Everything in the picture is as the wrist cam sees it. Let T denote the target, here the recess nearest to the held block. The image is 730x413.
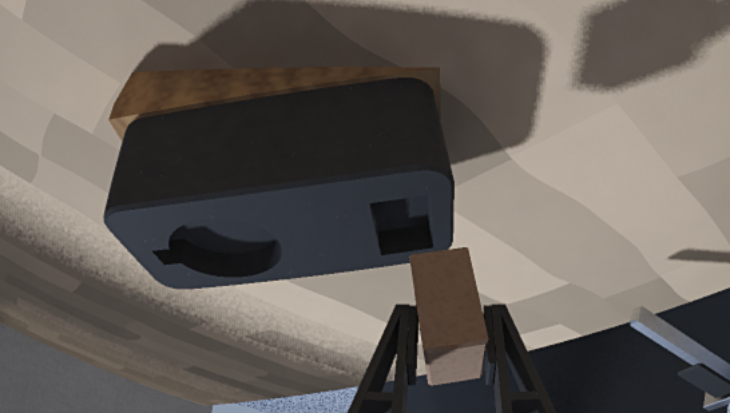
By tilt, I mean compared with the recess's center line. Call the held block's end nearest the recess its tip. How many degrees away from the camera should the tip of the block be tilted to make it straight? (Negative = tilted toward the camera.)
-2°
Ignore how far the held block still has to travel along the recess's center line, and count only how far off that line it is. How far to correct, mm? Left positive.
7.0 mm
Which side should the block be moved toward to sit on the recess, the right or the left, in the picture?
left
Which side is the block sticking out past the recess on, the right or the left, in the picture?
right
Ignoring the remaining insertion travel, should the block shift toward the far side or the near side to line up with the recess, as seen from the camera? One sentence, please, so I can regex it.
It should shift toward the far side.
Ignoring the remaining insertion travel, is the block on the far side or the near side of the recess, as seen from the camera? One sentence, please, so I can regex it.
It is on the near side.
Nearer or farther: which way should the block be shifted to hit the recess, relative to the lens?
Farther
